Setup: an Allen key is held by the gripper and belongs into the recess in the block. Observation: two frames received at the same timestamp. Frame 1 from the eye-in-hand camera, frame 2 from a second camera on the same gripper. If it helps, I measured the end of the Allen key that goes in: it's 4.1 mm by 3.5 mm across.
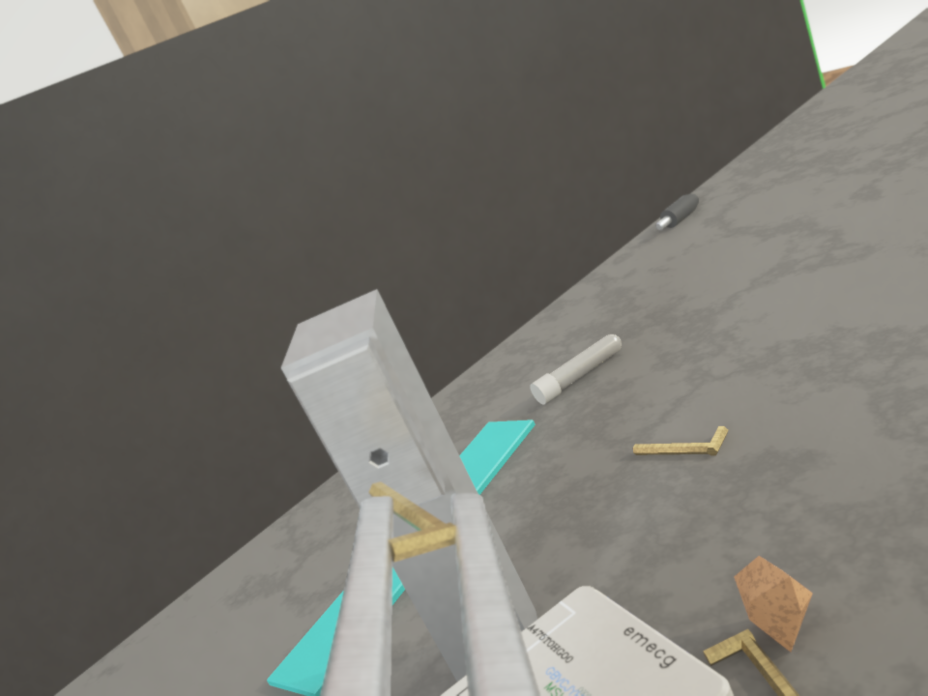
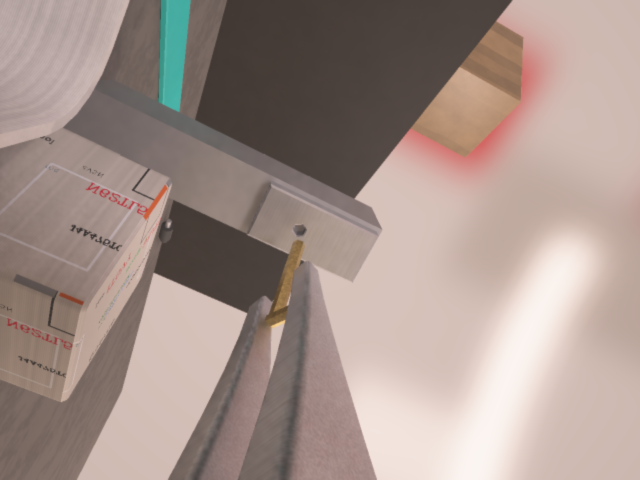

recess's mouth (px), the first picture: [379, 458]
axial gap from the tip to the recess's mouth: 14.6 mm
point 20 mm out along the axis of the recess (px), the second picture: [298, 249]
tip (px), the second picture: [299, 243]

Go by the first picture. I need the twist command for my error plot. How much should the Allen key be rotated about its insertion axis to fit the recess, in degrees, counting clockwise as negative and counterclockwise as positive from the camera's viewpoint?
22.6°

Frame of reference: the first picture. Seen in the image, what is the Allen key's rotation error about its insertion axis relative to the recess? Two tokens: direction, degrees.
clockwise 22.6
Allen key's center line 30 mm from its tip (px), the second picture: [275, 317]
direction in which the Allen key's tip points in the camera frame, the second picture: [0.19, -0.68, 0.71]
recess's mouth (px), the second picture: [299, 230]
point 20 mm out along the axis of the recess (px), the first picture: [376, 502]
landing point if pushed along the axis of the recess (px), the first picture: [378, 458]
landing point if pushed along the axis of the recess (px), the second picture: [299, 229]

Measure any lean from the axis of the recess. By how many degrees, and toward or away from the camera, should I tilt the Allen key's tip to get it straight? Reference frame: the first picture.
14.1 degrees, toward the camera.

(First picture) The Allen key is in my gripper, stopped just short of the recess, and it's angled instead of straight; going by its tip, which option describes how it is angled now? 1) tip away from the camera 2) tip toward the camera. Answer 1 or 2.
1
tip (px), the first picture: [376, 490]
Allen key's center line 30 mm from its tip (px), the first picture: [441, 534]
